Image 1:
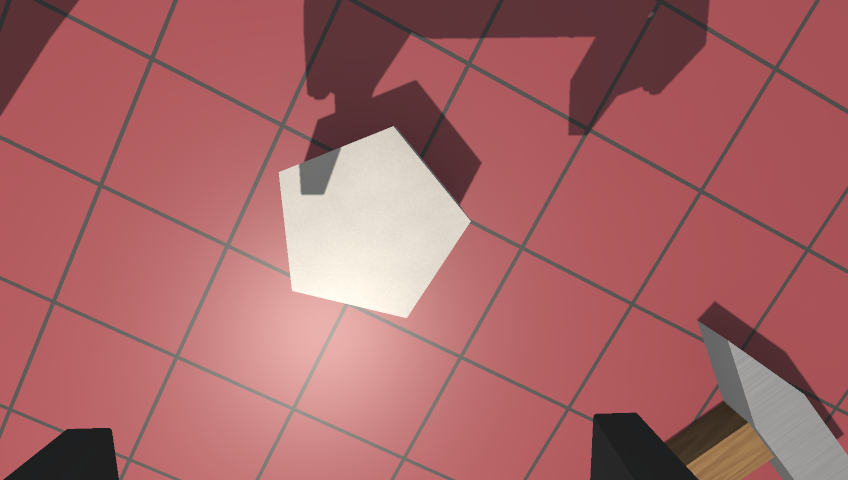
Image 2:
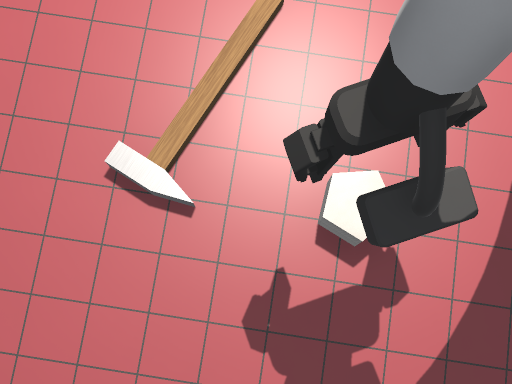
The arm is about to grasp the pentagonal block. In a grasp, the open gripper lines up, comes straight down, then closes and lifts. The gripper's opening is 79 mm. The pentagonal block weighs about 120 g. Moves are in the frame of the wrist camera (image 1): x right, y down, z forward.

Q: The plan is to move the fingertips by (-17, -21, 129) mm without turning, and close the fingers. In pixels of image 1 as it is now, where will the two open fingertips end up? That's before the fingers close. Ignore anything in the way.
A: (256, 287) and (451, 283)

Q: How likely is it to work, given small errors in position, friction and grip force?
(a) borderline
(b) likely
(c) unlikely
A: b
